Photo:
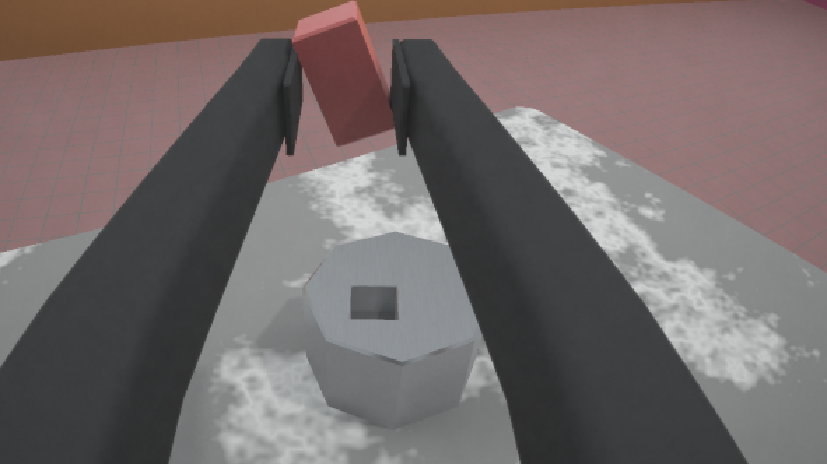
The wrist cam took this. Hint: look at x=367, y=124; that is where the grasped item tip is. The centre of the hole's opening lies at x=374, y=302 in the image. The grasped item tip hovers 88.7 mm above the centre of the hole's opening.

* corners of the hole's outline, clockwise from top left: x=351, y=285, x=396, y=286, x=398, y=319, x=350, y=318
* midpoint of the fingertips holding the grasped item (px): x=346, y=69
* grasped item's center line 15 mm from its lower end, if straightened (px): x=368, y=67
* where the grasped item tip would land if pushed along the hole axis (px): x=360, y=355

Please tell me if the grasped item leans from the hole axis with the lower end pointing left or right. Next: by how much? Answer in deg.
right, 21°

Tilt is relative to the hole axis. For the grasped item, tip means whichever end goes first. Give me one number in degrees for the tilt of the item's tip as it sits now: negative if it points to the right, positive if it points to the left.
-21°

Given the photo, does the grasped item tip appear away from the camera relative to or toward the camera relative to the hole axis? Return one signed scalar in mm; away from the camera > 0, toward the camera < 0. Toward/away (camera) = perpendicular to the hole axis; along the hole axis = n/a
-26

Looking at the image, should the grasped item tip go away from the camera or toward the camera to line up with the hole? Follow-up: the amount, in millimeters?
away, 26 mm

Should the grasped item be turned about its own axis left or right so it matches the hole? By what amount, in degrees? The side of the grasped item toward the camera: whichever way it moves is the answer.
left, 2°

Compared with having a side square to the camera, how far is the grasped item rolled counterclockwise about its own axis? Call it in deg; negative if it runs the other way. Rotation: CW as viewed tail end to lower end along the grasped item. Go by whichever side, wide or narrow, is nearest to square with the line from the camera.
-8
